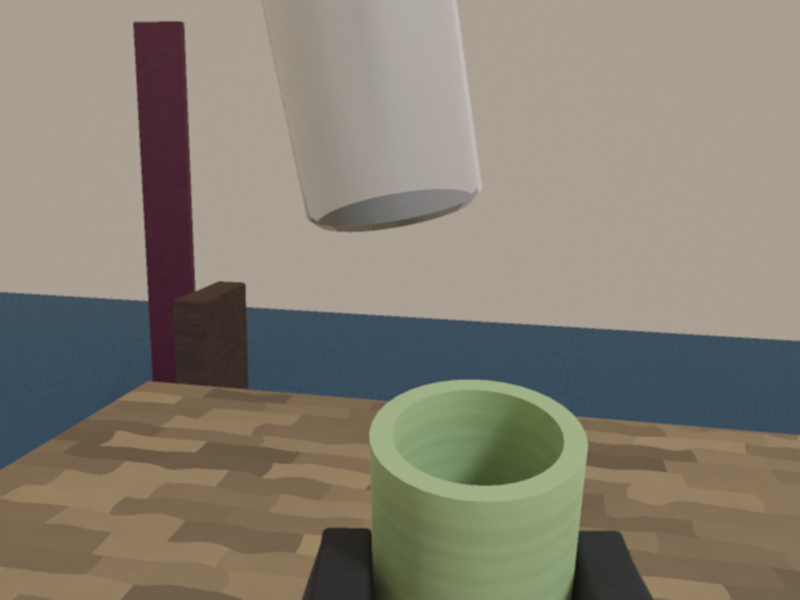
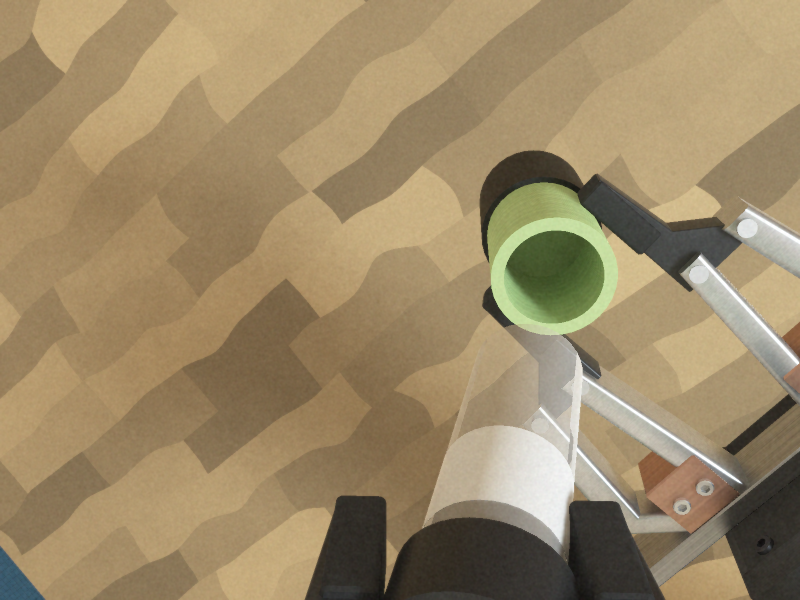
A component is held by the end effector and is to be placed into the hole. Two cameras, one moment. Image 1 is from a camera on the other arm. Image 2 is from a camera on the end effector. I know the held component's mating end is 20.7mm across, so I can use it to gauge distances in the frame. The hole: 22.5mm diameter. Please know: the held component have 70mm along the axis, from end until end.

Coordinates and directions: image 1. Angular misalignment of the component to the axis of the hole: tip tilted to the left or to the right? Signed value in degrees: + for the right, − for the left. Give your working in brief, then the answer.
Tip at (395, 209)
20 mm back along its center line: (364, 31)
If it were straight, that would be at (394, 29)
The difference has a component of 30.8 px to the left
At about 9.21 px/mm, that's 30.8 / 9.21 = 3.3 mm
Its back end leans asin(3.3 / 20) = 9° that way, so its tip points to the right
Final answer: 9
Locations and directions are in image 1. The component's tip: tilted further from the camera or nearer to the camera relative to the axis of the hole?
nearer
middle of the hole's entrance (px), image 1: (477, 433)
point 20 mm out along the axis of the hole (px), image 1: (483, 293)
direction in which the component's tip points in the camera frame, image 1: [0.17, 0.93, 0.32]
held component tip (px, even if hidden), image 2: (528, 368)
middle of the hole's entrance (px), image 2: (553, 278)
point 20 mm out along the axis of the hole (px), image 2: (564, 312)
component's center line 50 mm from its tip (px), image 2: (493, 549)
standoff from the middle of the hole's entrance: 30.3 mm
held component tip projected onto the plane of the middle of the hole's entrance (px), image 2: (518, 308)
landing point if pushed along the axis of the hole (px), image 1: (396, 428)
